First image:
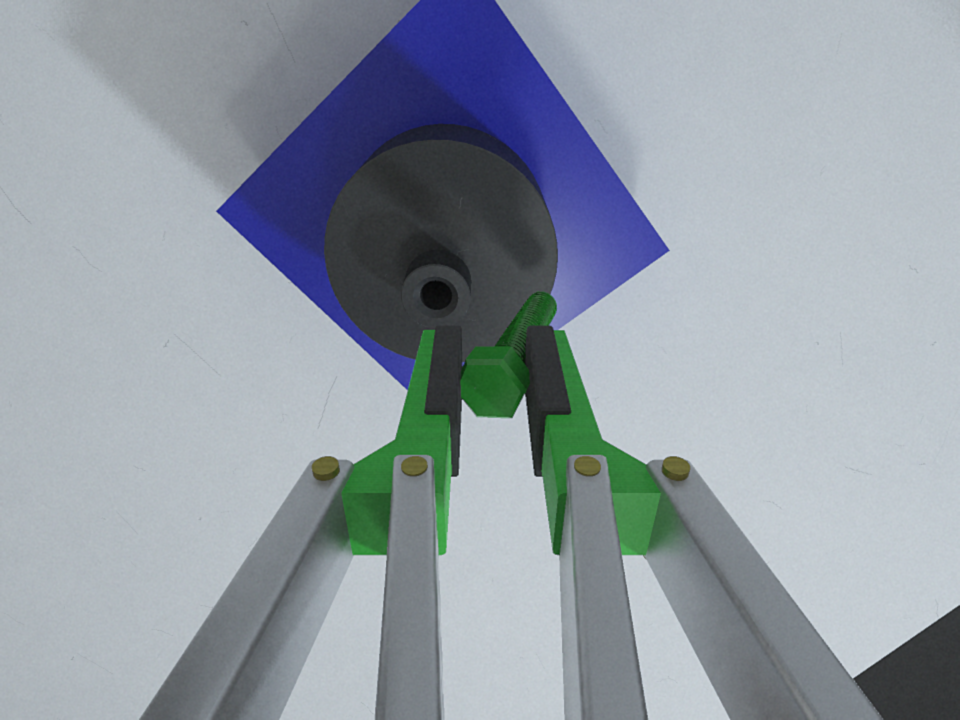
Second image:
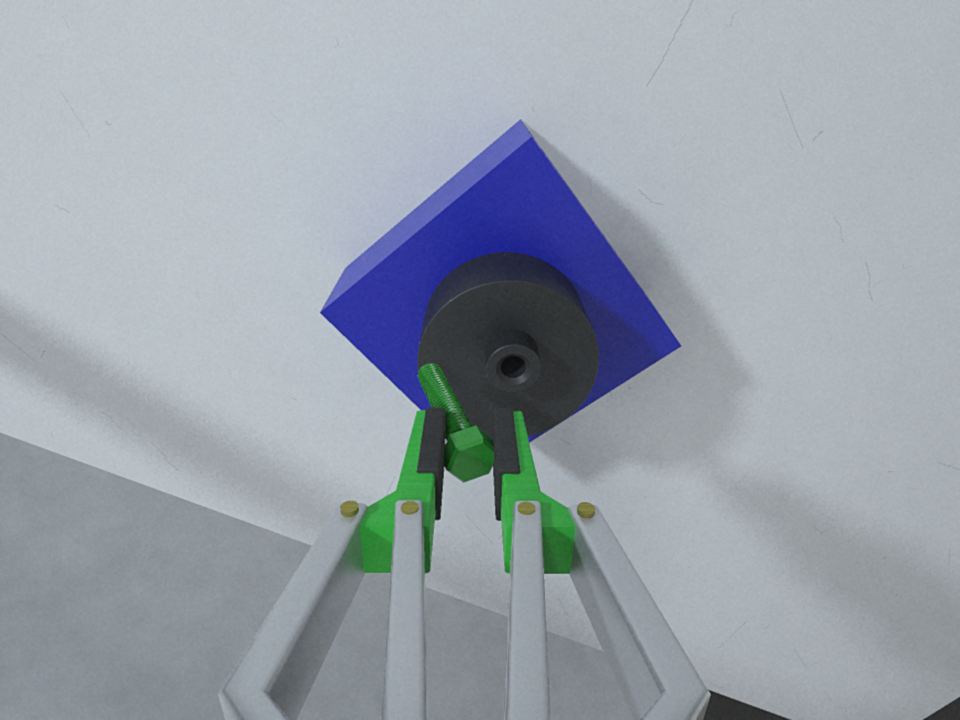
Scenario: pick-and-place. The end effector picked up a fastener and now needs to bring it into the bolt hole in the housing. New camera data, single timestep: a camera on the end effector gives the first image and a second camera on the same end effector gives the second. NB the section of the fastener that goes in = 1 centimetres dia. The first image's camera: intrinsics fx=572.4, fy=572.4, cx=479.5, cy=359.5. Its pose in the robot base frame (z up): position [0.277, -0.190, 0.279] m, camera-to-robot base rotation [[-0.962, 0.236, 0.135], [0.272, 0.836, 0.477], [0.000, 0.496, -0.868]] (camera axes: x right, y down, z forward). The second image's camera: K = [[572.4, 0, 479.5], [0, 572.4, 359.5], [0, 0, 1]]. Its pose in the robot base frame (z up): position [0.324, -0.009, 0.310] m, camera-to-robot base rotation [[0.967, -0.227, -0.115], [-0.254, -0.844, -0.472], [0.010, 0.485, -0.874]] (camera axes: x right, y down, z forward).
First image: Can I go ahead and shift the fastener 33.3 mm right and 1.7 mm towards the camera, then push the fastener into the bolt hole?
Not yet. That move goes the wrong way. Swing the fastener's back end 18 degrees right and 3 degrees away from the camera, pivoting on its leading end. Shift the fastener 33.3 mm left and 1.7 mm towards the camera. Then push it straight in.
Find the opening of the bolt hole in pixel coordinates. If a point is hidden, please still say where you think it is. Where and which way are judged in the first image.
[435, 297]
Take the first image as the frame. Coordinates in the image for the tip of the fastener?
[542, 305]
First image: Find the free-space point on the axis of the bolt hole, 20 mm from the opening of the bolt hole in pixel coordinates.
[431, 325]
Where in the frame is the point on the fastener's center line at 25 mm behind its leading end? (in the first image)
[521, 338]
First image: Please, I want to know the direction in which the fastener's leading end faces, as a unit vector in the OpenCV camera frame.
[0.32, -0.44, 0.84]
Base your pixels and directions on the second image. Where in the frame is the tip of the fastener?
[429, 373]
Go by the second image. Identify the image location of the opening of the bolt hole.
[513, 369]
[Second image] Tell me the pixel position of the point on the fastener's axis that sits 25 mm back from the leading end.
[447, 409]
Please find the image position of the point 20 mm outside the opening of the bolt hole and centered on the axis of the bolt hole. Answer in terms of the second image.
[517, 396]
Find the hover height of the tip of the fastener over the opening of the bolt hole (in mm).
4.7
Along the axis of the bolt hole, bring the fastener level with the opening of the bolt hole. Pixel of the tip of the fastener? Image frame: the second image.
[430, 367]
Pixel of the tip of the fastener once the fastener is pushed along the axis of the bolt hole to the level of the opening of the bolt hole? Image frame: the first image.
[540, 299]
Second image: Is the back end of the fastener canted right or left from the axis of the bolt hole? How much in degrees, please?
19 degrees right
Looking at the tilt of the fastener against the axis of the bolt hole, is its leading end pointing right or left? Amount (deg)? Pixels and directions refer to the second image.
19 degrees left
